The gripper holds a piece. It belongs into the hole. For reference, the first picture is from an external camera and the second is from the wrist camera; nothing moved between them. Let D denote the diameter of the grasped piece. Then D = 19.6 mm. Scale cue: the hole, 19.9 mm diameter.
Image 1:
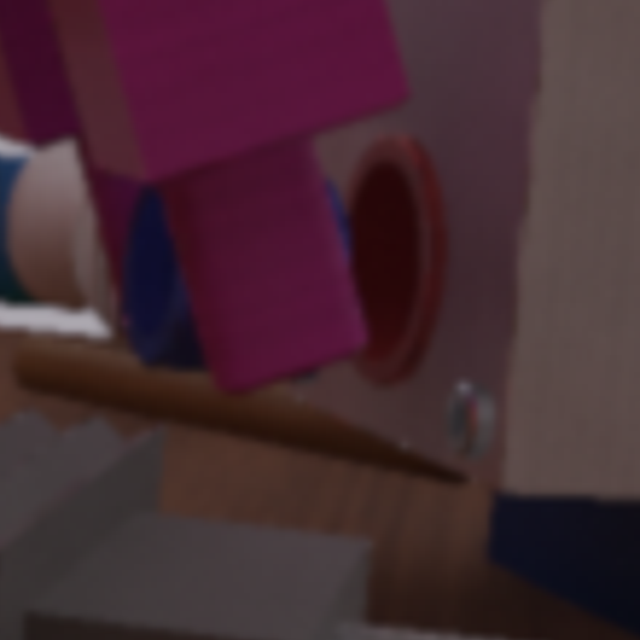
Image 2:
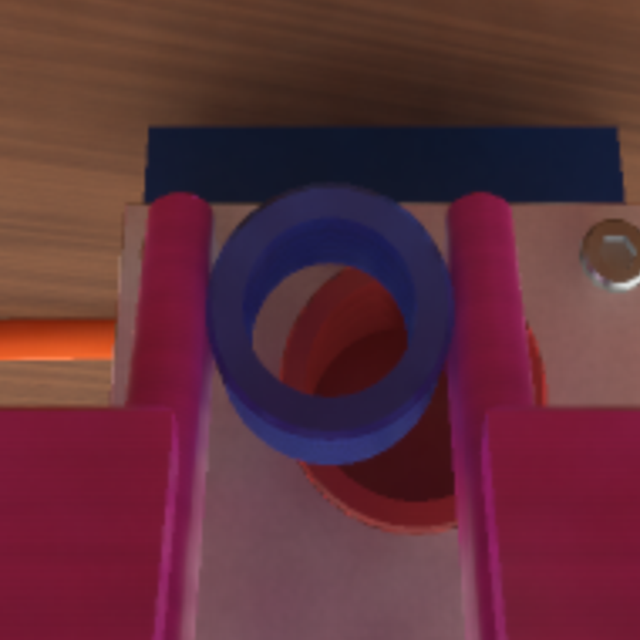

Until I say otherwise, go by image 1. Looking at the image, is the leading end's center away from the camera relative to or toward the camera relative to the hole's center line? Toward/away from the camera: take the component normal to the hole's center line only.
toward
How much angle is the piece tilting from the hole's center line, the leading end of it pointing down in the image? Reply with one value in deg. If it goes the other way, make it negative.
+2
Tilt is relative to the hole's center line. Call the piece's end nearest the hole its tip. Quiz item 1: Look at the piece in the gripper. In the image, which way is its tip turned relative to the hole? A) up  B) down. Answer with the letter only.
B
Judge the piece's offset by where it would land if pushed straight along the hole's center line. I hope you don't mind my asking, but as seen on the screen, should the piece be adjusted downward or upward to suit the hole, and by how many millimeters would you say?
Upward, 2.1 mm
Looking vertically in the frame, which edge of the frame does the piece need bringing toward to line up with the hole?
The top edge
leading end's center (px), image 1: (308, 278)
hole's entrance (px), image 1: (380, 260)
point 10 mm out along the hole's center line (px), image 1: (283, 254)
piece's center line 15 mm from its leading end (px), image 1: (158, 264)
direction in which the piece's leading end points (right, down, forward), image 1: [0.96, 0.09, 0.25]
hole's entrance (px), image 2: (412, 383)
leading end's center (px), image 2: (330, 342)
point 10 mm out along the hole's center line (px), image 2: (418, 359)
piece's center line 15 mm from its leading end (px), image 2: (330, 305)
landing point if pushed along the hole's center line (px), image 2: (330, 368)
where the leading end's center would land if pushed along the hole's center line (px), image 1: (409, 283)
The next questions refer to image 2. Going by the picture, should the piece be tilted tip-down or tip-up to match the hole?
tip-down
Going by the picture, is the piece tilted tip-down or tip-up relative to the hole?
tip-up
